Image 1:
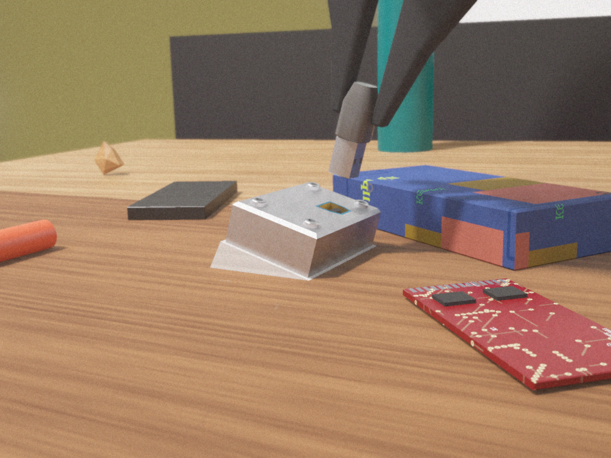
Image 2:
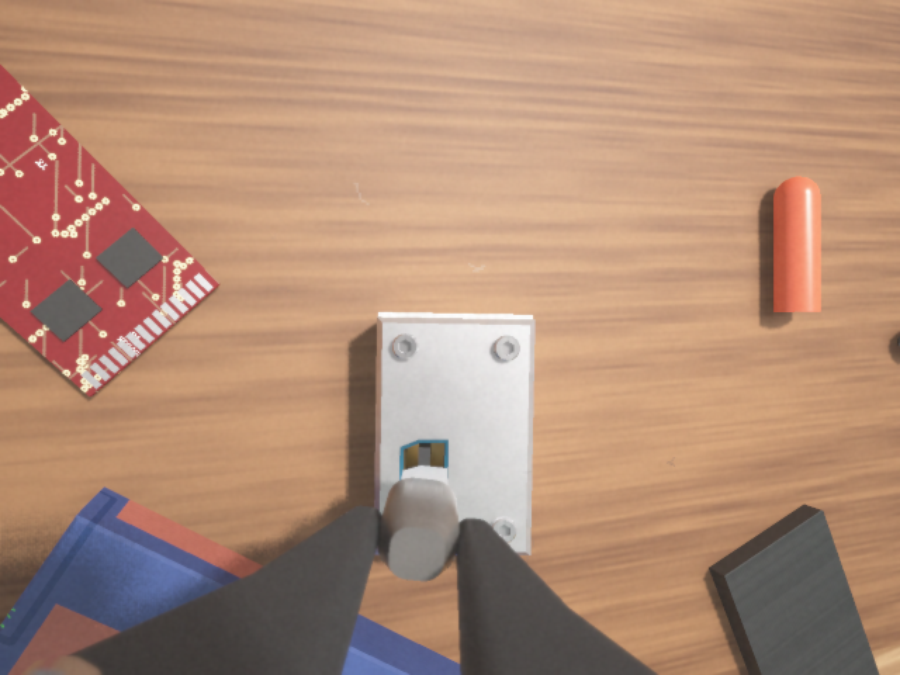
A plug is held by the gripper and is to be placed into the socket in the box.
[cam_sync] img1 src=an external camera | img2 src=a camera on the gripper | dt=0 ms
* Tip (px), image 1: (344, 174)
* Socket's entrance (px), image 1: (334, 208)
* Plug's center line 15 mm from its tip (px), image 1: (355, 129)
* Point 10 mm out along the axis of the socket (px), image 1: (341, 179)
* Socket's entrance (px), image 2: (423, 465)
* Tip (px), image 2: (422, 488)
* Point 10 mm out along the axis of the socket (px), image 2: (422, 478)
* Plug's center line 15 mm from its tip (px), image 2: (420, 517)
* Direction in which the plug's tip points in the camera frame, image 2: [-0.03, -0.02, 1.00]
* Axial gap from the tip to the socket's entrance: 11 mm
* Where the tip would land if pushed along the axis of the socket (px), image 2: (424, 472)
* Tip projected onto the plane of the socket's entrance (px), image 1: (336, 207)

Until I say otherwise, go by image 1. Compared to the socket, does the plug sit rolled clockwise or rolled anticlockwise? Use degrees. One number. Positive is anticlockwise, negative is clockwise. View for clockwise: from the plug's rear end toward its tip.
-6

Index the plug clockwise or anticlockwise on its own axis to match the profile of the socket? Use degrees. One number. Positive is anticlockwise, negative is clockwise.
6

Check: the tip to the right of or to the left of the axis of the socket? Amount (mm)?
0 mm

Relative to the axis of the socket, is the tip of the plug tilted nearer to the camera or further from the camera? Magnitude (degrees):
0 degrees

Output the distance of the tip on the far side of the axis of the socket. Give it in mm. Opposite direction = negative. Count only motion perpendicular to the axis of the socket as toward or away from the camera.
1

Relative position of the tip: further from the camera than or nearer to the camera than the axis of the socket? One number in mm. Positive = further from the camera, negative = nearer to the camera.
1
